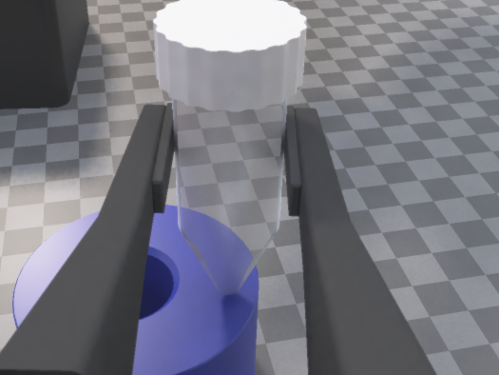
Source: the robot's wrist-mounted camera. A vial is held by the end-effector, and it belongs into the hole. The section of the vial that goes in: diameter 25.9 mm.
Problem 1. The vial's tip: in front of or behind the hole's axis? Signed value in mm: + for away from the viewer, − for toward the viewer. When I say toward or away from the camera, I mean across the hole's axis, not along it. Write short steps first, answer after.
Leading end at (228, 286), hole at (125, 281)
Gap along the axis ≈ 2.8 mm
Pushed straight in, it lands at (228, 293)
Its miss has a component of 19.6 px toward the viewer
Scale that way ≈ 2.67 px/mm
Offset = 19.6 / 2.67 = 7.3 mm
=> -7.3
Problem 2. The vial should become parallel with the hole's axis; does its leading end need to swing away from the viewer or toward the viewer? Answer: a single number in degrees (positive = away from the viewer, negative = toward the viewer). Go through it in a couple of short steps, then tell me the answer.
If it were straight, the vial would be seen about 44° from end-on
It's seen about 45° from end-on
Its tail end leans 45 - 44 = 1° away from the viewer, so its leading end points toward the viewer
=> 1
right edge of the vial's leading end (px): (240, 285)
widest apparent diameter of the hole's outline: 97 px
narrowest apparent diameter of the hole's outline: 68 px
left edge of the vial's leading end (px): (216, 287)
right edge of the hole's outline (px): (173, 277)
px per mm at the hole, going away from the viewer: 2.6
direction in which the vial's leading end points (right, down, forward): [-0.02, 0.85, 0.53]
